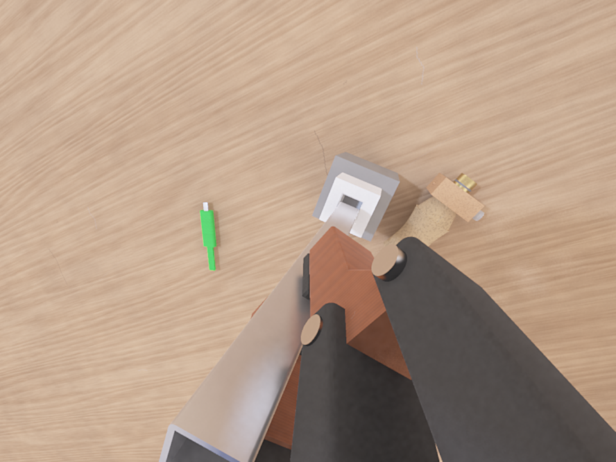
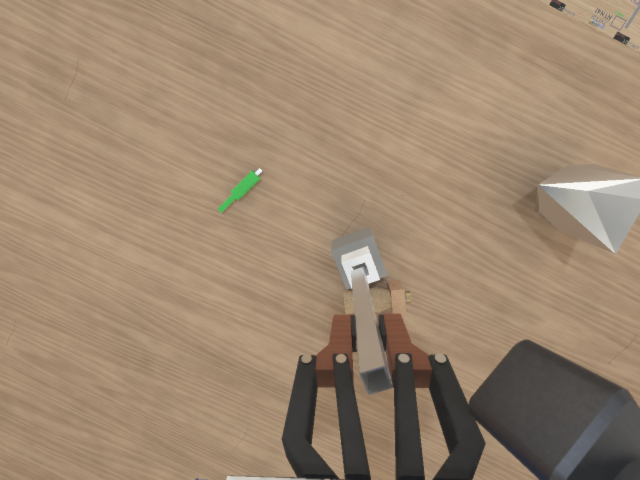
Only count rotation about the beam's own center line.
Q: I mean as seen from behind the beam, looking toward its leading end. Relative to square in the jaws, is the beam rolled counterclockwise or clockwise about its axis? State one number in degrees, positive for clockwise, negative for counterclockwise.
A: -19
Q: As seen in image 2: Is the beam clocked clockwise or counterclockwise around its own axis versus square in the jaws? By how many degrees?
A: counterclockwise, 19°
